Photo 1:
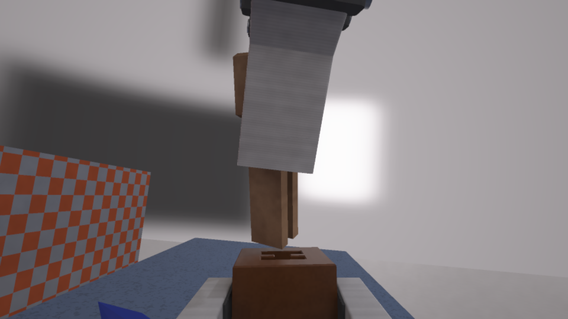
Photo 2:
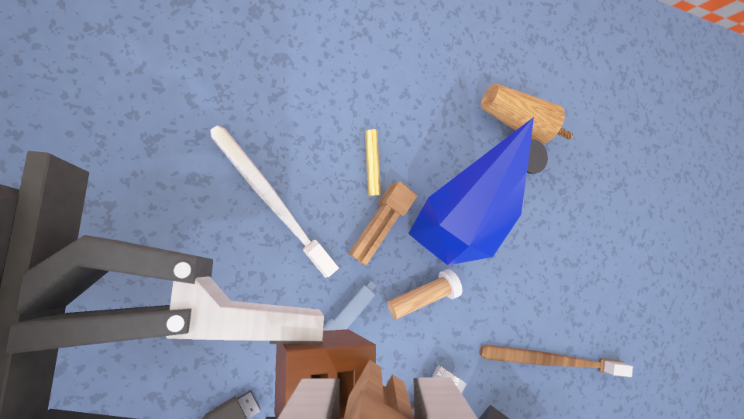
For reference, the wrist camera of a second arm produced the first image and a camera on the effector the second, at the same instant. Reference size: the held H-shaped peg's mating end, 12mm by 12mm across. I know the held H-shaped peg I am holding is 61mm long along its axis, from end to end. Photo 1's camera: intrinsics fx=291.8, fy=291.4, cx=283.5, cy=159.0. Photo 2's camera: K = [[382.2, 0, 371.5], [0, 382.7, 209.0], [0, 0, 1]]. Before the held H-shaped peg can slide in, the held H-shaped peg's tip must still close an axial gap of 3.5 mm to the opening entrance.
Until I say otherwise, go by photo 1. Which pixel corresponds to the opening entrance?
(282, 254)
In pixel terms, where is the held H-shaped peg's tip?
(275, 237)
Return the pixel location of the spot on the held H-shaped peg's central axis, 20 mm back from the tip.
(274, 183)
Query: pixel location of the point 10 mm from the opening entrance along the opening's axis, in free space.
(282, 221)
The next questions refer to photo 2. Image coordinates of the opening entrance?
(332, 396)
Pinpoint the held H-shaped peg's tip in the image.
(376, 388)
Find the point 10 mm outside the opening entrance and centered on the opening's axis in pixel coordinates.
(341, 407)
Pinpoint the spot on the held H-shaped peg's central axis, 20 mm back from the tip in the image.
(376, 412)
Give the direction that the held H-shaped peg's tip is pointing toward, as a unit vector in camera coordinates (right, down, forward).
[0.01, 0.18, 0.98]
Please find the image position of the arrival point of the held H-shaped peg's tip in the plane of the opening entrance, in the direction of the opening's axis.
(372, 385)
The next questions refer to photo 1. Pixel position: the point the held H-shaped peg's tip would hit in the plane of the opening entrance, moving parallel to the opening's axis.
(275, 248)
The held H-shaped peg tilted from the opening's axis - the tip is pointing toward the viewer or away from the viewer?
away
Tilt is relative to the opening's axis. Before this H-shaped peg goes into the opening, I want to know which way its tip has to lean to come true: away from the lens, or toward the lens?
Toward the lens
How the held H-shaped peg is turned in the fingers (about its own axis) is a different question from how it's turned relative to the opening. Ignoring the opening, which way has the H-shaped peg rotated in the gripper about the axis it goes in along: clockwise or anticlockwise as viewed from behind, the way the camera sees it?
clockwise
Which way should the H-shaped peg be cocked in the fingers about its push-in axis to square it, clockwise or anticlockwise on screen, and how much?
anticlockwise, 32°
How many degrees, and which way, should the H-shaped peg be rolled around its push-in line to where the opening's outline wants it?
32° counterclockwise.
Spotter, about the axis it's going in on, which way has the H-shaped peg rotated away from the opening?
Clockwise
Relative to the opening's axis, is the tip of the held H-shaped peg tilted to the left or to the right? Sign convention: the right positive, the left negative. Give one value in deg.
+1
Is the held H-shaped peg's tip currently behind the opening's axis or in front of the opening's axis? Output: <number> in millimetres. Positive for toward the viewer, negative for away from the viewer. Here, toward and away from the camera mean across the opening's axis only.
-12.3
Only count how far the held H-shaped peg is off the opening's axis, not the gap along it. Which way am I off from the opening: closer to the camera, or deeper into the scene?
Deeper into the scene.
